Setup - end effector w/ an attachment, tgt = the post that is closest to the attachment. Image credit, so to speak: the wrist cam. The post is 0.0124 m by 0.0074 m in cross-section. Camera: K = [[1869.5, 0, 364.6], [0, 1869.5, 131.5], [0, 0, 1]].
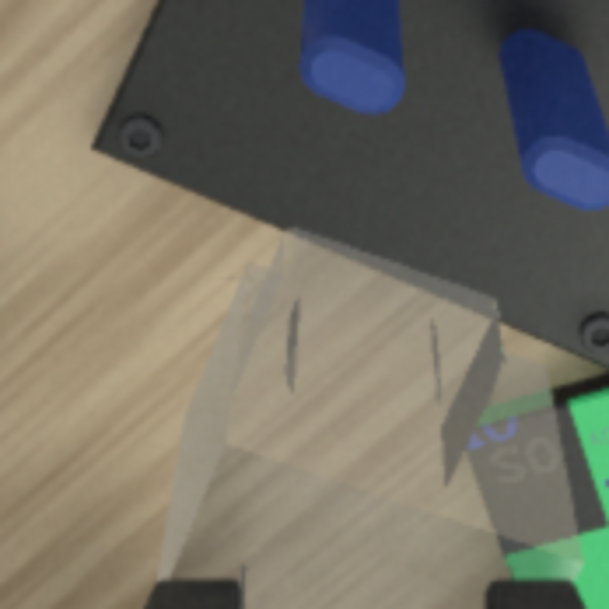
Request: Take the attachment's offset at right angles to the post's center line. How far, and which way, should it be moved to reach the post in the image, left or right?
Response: 1.1 mm left

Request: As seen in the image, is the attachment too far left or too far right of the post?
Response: Too far right

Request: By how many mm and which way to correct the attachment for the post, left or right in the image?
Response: 1.1 mm left

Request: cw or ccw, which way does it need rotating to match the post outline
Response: cw

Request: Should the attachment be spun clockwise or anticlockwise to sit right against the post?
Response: clockwise

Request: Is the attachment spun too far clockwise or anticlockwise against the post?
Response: anticlockwise

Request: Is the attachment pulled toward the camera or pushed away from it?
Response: pushed

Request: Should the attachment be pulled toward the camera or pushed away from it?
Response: pulled
